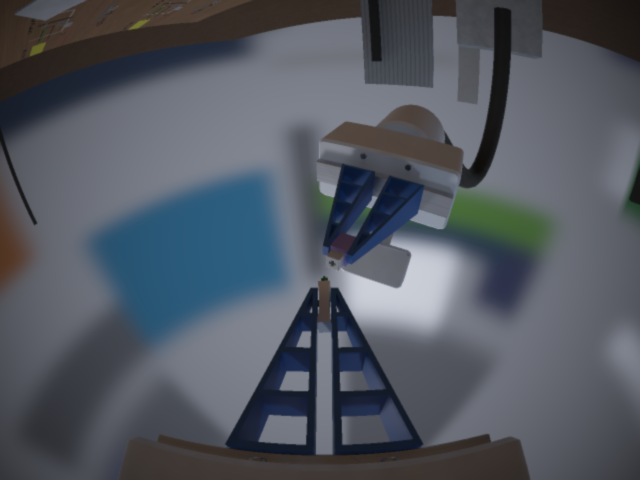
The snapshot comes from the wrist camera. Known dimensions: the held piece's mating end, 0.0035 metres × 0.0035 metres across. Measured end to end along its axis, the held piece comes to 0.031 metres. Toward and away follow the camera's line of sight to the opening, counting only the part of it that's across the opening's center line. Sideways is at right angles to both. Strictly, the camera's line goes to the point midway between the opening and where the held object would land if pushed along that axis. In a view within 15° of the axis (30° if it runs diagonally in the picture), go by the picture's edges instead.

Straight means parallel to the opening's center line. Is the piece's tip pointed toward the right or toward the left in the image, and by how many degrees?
Toward the left, 24.7°
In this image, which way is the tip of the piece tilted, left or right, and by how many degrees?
Left, 24.7 degrees
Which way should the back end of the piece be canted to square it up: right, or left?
It should be canted left.
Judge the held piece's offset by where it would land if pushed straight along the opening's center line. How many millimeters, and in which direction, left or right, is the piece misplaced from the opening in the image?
1.5 mm, right
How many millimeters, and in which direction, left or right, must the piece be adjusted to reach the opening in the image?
1.5 mm, left
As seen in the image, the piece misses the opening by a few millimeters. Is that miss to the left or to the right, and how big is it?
To the right, 1.5 mm
